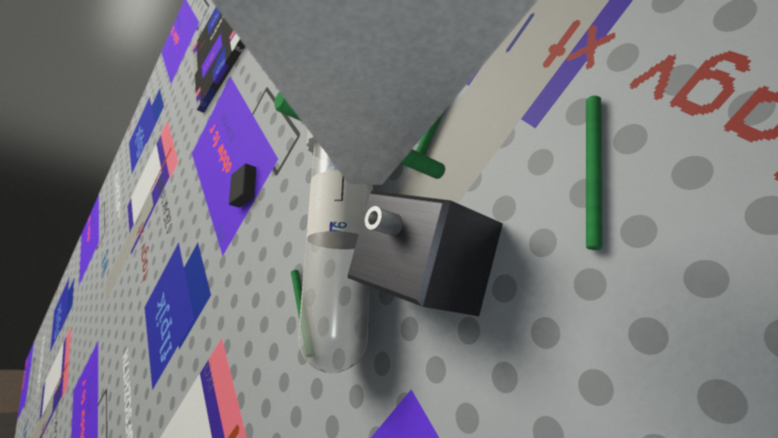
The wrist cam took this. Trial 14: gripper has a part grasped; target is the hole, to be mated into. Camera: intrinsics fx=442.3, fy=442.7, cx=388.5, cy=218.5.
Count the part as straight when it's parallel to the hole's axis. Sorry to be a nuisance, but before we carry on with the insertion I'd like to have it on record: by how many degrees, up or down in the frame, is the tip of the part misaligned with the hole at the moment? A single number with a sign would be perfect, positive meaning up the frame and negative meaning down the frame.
+1.7°
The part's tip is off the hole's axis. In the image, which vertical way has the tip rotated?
Up
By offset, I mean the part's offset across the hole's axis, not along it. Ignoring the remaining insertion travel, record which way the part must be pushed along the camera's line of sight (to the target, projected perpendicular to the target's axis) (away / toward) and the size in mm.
Away, 26.7 mm
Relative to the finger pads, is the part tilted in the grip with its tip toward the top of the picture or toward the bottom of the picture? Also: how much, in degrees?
up, 2.3°
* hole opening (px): (372, 217)
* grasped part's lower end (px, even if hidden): (439, 171)
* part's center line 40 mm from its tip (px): (316, 116)
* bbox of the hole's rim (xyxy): [367, 210, 378, 225]
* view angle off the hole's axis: 50.5°
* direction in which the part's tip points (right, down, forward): [0.70, 0.21, 0.68]
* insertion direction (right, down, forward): [0.71, 0.24, 0.66]
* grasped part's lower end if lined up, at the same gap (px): (357, 212)
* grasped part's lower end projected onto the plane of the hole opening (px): (455, 179)
